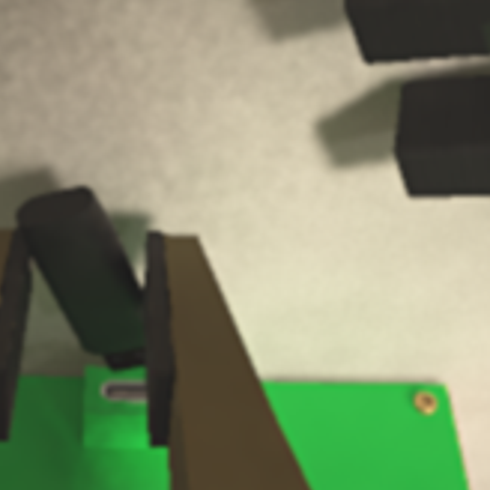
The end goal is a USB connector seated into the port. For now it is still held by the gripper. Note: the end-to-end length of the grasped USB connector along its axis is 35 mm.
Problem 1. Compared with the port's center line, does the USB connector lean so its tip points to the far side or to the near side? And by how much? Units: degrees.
0 degrees
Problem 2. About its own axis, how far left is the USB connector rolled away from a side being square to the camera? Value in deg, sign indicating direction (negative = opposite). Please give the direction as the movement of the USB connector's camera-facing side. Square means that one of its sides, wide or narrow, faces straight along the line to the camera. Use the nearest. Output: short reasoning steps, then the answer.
Across its tip, its midline runs from (109, 368) to (159, 358)
Square to the camera, that would run from (111, 375) to (158, 351)
So it's rolled about 21° left
Answer: 21
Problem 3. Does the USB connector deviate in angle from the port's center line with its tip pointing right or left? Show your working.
Tip at (134, 363)
30 mm back along its center line: (66, 229)
If it were straight, that would be at (144, 225)
The difference has a component of 78.1 px left
At about 7.49 px/mm, that's 78.1 / 7.49 = 10.4 mm
Its back end leans asin(10.4 / 30) = 20° that way, so its tip points right
Answer: right
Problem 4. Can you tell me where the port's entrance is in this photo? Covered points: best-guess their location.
(131, 391)
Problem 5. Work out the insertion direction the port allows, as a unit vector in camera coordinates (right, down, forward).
[-0.01, 0.69, 0.72]
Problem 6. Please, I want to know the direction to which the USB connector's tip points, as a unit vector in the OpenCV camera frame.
[0.34, 0.68, 0.65]
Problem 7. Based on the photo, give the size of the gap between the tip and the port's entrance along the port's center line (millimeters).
9.2 mm
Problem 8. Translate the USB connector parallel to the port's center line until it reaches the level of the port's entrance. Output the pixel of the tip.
(131, 398)
